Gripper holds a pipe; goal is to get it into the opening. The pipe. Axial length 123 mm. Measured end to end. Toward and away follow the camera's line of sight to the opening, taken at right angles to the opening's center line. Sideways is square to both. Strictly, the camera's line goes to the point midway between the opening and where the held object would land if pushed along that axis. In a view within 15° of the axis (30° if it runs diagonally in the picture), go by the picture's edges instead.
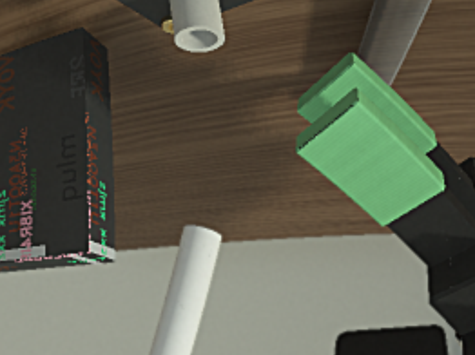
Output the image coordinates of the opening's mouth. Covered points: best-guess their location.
(199, 39)
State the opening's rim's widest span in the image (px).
36
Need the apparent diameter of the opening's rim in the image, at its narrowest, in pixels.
19
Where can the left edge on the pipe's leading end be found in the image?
(183, 227)
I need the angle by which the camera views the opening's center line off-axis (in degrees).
58
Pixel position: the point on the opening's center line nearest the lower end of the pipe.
(217, 233)
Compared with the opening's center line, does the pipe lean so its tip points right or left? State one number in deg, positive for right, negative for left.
16
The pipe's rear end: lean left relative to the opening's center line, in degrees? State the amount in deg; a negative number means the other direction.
16
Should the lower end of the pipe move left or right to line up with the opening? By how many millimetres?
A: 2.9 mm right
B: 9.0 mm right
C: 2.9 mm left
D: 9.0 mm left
A
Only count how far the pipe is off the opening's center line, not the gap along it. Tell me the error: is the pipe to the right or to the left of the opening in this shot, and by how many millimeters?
To the left, 2.9 millimeters
